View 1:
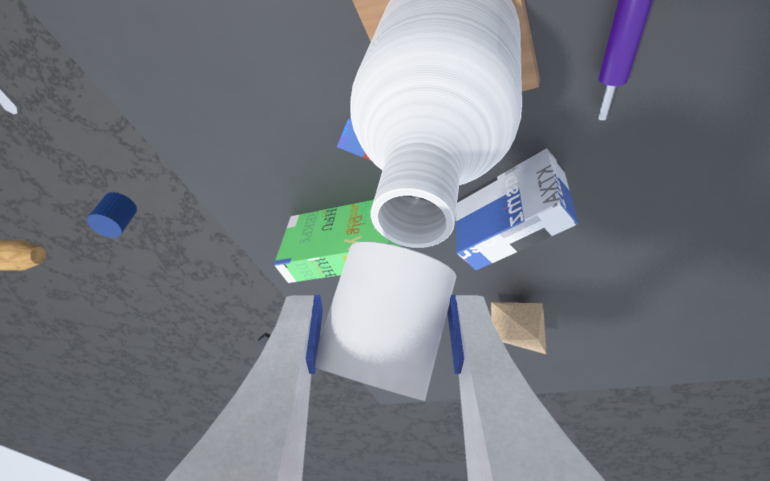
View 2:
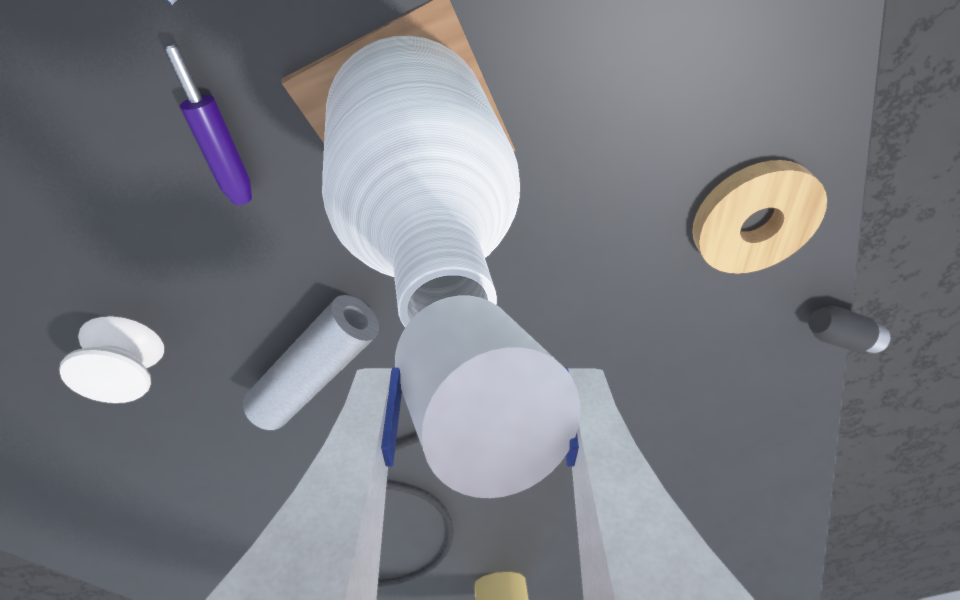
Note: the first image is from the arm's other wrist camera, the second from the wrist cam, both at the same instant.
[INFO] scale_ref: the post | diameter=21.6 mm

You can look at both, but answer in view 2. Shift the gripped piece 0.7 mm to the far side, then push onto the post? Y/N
No. That move goes the wrong way. Swing the gripped piece's rear end 9.4° left and 22.3° to the far side, pivoting on its leading end. Move the gripped piece 0.7 mm to the near side. Then guide it straight on.
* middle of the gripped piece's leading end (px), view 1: (402, 262)
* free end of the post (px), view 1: (411, 221)
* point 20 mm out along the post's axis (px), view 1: (399, 284)
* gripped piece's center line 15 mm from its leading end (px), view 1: (384, 324)
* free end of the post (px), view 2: (448, 307)
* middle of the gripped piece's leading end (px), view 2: (458, 356)
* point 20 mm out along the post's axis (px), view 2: (463, 376)
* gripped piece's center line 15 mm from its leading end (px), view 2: (480, 389)
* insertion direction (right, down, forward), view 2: [-0.18, -0.65, 0.74]
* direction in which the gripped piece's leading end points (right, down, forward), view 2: [-0.28, -0.28, 0.92]
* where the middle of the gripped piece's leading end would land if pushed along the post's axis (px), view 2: (448, 309)
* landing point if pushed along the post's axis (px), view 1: (411, 219)
